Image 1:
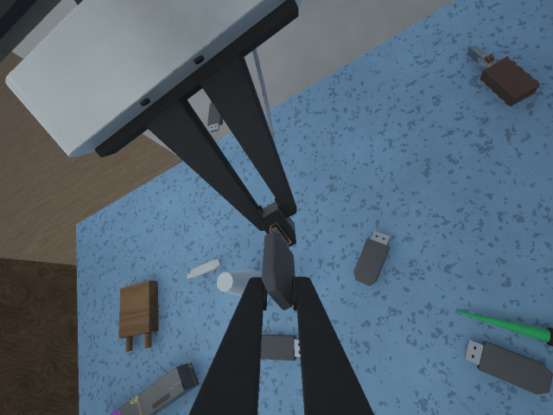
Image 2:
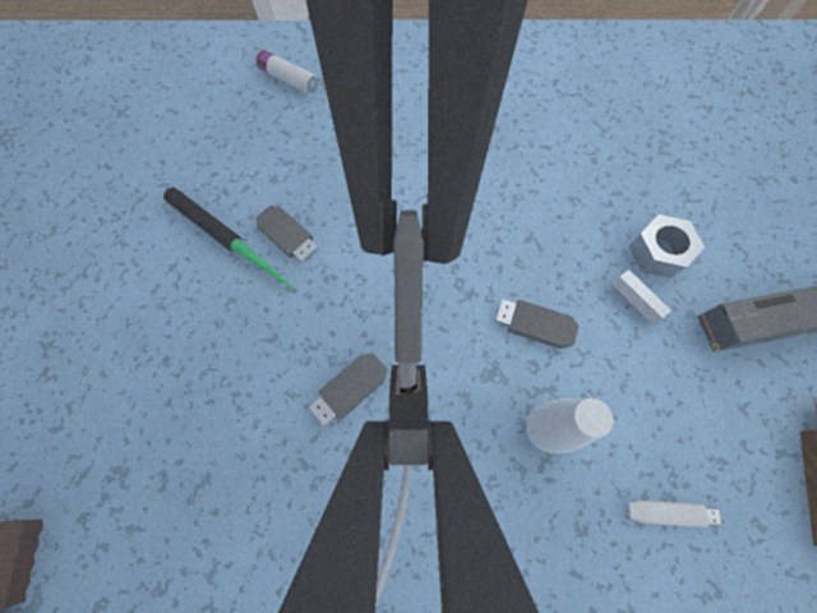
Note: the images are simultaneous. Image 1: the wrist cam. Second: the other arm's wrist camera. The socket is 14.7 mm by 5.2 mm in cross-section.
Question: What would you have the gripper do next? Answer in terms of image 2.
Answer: It's lined up and straight, so guide it straight in.
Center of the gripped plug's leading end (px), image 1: (279, 236)
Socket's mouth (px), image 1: (279, 235)
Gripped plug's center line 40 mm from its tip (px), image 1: (279, 287)
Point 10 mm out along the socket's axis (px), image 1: (279, 245)
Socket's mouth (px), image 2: (408, 380)
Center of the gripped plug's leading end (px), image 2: (408, 375)
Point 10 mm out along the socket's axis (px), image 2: (408, 349)
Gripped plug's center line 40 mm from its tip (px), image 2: (408, 240)
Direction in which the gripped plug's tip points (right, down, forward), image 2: [0.00, 0.94, 0.33]
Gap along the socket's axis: 1.6 mm
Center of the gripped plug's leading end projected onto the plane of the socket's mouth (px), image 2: (408, 380)
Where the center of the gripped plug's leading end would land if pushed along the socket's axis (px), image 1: (279, 234)
